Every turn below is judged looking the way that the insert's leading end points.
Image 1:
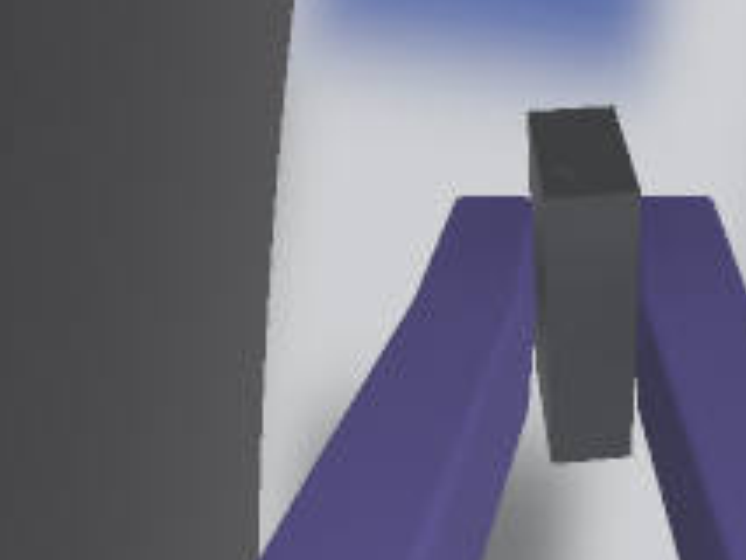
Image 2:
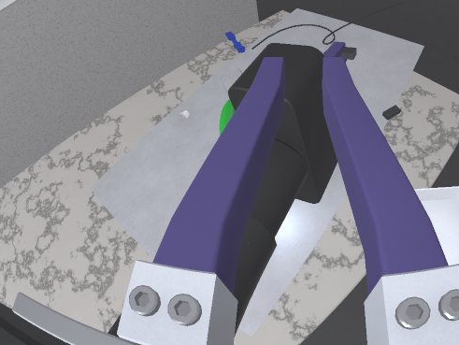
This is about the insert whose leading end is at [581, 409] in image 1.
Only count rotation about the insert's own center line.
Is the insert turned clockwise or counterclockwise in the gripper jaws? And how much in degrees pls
counterclockwise, 8°

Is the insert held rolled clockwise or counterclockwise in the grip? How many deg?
counterclockwise, 8°
